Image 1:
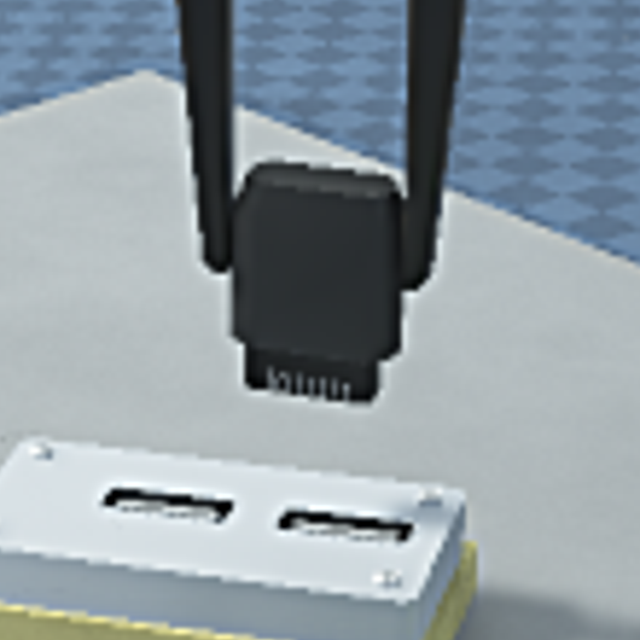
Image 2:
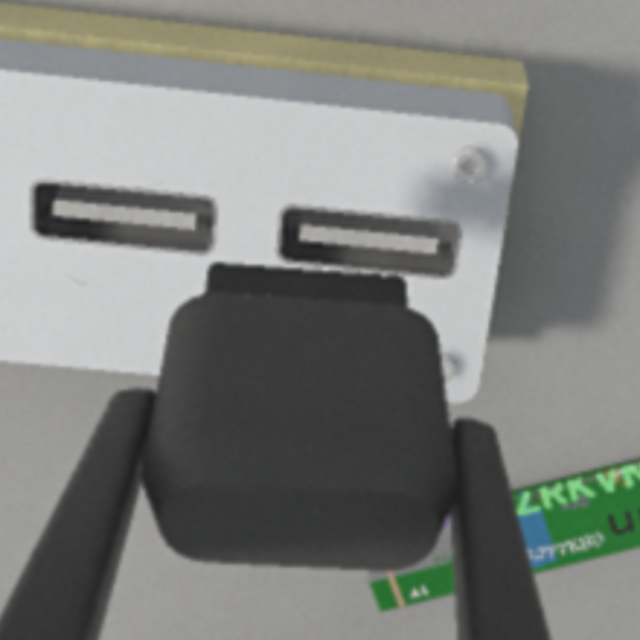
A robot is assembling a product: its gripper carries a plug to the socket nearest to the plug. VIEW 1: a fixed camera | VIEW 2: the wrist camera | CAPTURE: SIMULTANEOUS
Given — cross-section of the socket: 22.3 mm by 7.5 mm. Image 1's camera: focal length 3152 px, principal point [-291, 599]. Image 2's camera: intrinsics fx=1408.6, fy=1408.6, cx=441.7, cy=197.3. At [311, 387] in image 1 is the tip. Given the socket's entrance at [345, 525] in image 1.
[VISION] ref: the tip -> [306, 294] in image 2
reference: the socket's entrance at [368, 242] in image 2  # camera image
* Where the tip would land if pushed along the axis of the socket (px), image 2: [316, 206]
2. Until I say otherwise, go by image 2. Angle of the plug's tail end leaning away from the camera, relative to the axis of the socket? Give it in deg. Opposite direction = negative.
3
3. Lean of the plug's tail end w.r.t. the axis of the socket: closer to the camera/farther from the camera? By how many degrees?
3° farther
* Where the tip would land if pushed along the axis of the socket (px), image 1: [310, 509]
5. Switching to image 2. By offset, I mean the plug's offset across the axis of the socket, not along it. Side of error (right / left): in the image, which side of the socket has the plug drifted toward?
Left
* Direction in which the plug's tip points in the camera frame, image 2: [-0.07, -0.47, 0.88]
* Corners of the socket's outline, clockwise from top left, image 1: [285, 507], [416, 523], [405, 544], [274, 527]
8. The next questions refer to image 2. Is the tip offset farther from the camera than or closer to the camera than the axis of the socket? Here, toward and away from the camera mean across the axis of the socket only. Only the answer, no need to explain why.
Closer
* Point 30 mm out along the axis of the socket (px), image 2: [364, 366]
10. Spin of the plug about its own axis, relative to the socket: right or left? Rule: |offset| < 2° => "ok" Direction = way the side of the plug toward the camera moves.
ok
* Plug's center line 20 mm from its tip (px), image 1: [317, 280]
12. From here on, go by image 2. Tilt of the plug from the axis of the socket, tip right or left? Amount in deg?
3° left
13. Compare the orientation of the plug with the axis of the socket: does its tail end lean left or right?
Right
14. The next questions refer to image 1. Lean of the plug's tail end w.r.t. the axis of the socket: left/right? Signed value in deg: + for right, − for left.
2
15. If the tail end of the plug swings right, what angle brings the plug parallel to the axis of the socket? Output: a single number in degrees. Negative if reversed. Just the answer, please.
-2
